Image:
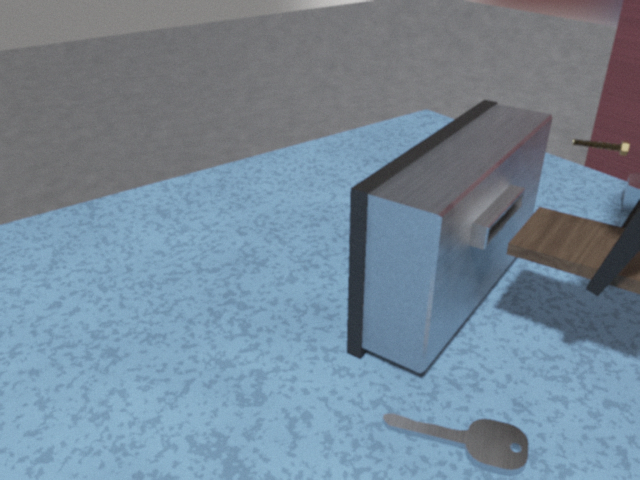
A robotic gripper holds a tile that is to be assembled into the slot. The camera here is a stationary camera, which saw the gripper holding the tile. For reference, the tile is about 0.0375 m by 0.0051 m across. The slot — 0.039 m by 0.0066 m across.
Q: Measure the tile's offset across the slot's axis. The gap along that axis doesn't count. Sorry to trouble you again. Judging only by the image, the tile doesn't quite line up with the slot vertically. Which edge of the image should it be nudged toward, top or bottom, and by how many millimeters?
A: Top, 2.6 mm
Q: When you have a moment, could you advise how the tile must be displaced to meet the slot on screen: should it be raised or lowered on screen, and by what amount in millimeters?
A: Raised, 2.6 mm
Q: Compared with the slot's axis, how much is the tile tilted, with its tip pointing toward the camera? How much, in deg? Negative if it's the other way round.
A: 0
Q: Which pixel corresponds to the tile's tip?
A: (523, 229)
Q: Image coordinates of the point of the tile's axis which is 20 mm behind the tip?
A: (573, 242)
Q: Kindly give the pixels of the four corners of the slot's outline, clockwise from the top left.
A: (523, 193), (520, 206), (487, 244), (489, 229)
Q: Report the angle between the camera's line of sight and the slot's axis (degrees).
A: 76
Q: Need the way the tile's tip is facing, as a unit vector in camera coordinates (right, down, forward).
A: [-0.82, -0.28, 0.50]
